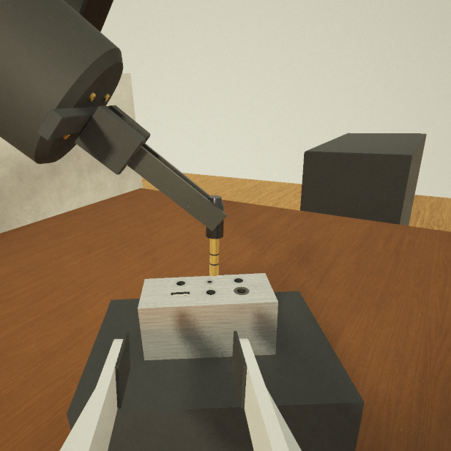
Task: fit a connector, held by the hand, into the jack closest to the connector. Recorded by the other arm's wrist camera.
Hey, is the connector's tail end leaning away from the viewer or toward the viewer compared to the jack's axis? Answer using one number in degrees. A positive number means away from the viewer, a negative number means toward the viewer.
0.1

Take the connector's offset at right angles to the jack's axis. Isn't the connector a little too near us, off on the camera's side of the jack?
Yes

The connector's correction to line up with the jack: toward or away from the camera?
Away

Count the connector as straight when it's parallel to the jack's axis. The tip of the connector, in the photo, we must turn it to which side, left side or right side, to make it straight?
right
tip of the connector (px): x=213, y=275
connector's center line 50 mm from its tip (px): x=215, y=207
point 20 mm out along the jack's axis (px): x=210, y=268
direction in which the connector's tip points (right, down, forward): [0.01, 0.93, 0.36]
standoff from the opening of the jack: 16.0 mm
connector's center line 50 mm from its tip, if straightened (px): x=211, y=207
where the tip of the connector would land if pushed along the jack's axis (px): x=214, y=294
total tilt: 2.4°
